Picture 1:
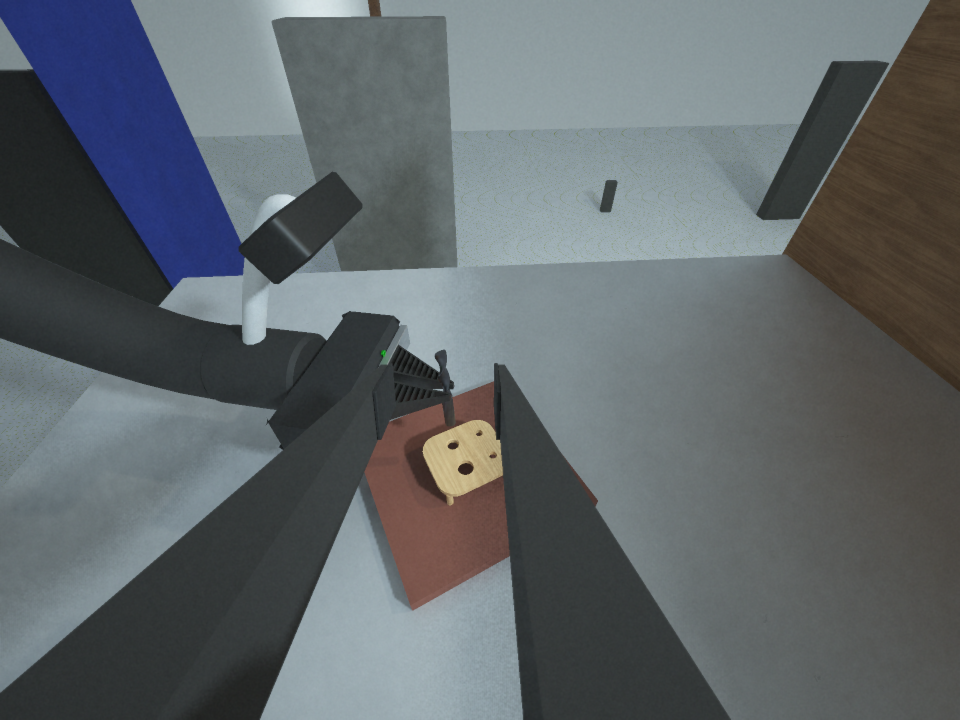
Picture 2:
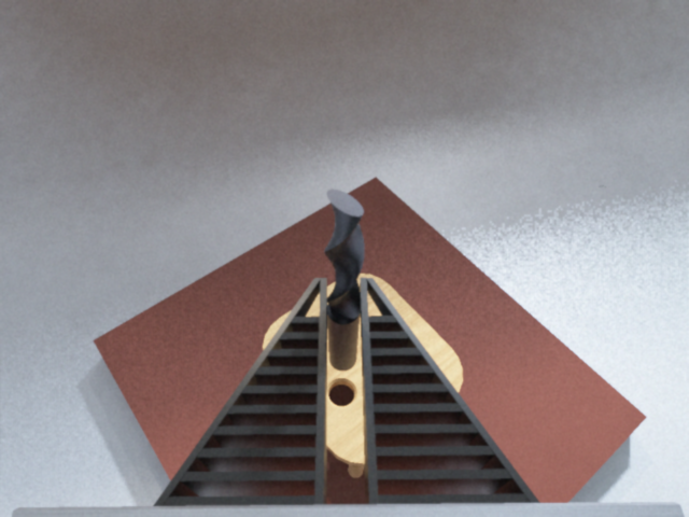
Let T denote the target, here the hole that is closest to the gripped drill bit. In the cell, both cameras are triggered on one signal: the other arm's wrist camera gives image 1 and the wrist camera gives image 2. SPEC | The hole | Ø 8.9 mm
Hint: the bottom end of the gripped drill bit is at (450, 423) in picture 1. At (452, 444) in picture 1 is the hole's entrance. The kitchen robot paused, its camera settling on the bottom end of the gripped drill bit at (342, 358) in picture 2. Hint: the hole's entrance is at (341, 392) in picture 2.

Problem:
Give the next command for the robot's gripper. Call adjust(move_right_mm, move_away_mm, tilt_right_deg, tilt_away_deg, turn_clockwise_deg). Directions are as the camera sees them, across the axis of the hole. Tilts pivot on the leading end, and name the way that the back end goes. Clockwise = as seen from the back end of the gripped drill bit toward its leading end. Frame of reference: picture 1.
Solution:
adjust(0.2, -0.2, 2, -1, 0)
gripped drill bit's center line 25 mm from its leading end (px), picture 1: (447, 401)
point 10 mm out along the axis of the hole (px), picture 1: (452, 436)
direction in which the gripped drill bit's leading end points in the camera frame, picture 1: [0.04, 0.73, 0.68]
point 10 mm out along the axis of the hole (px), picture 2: (342, 381)
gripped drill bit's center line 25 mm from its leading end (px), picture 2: (343, 320)
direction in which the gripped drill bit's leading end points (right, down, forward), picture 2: [0.00, 0.54, 0.84]
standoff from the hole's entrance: 27 mm
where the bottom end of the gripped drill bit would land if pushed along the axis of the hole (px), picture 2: (341, 393)
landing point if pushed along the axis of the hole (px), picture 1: (452, 444)
